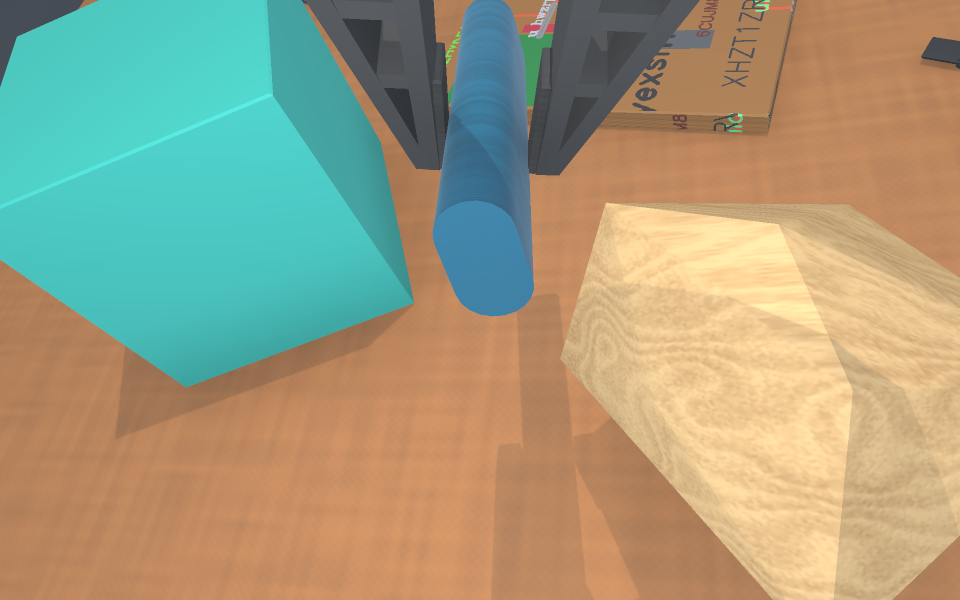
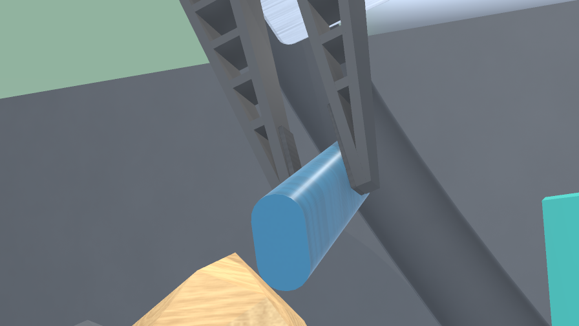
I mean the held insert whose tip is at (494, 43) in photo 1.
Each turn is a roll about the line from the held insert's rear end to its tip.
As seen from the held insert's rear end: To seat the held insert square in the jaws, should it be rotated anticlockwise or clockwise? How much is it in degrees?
19° clockwise
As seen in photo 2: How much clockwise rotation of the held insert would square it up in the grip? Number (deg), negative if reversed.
-19
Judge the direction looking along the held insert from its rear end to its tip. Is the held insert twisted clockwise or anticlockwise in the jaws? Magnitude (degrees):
19° anticlockwise
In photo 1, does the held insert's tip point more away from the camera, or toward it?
away
